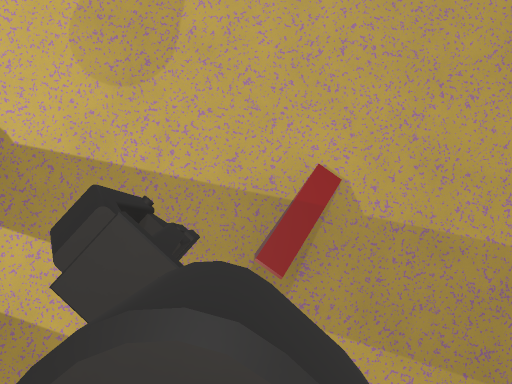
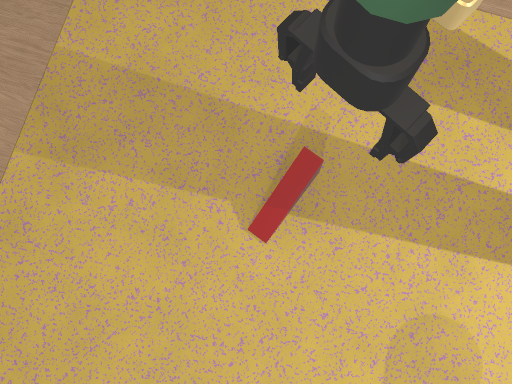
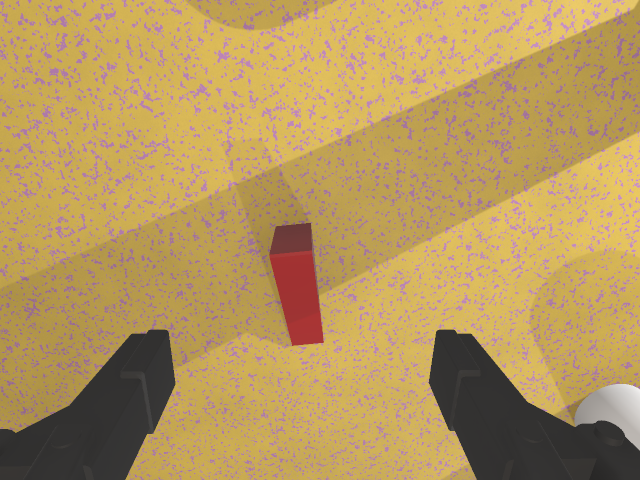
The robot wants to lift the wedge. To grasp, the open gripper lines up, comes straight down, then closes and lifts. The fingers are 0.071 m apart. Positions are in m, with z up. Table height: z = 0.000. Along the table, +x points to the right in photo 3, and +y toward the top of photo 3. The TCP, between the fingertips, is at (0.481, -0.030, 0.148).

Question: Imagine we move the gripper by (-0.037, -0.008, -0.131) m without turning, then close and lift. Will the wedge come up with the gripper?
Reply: No

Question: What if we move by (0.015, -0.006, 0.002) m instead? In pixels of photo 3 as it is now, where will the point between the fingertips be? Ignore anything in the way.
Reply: (357, 381)

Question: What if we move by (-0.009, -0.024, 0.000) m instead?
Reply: (276, 425)
